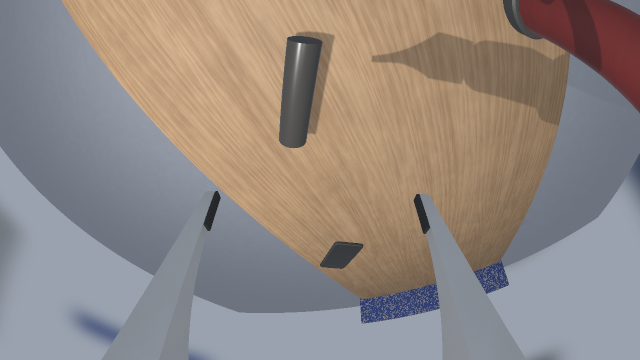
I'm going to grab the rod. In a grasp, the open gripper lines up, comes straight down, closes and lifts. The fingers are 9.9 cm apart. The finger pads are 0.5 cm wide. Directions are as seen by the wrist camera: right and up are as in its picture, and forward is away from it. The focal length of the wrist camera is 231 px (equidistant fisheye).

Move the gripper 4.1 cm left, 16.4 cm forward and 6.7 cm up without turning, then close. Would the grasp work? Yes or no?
Yes

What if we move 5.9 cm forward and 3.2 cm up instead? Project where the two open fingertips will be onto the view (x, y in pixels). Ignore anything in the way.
(252, 146) and (383, 148)

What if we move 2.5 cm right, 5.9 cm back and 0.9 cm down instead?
(212, 246) and (538, 232)

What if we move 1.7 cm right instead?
(250, 194) and (442, 196)
